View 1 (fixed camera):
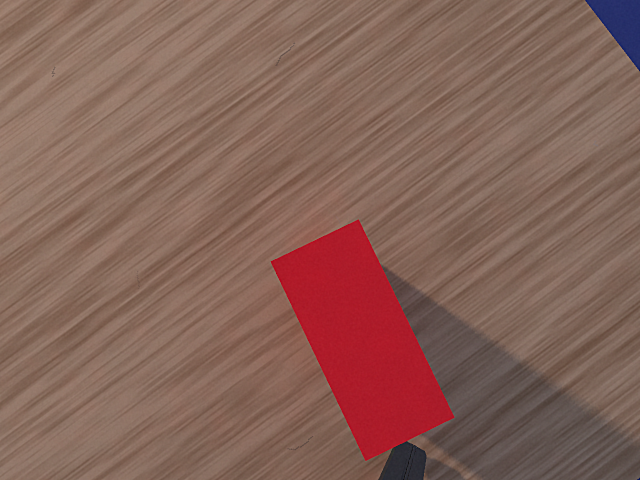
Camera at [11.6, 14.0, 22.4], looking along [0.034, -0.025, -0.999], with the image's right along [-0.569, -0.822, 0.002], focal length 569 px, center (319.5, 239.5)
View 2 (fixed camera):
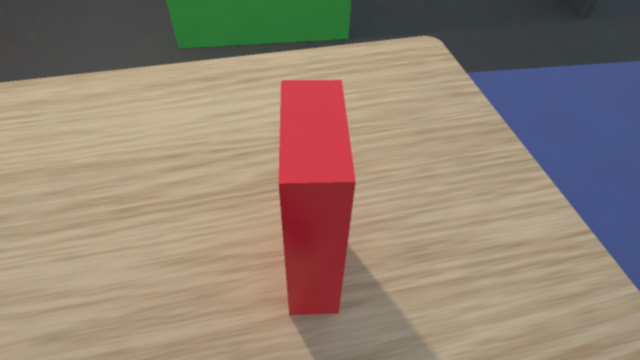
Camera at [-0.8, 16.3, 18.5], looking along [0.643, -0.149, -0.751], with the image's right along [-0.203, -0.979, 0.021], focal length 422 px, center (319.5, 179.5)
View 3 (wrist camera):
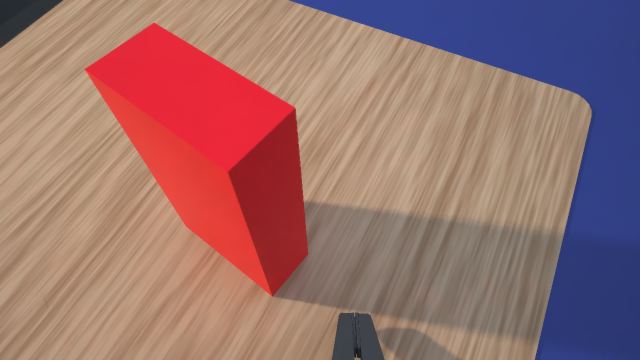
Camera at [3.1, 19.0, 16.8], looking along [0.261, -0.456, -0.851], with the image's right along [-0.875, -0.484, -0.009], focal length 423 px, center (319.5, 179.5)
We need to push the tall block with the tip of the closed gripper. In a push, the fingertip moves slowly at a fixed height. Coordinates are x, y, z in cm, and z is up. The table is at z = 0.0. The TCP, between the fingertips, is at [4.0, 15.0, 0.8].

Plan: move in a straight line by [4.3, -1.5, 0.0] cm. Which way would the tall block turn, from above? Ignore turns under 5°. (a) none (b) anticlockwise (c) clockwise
b
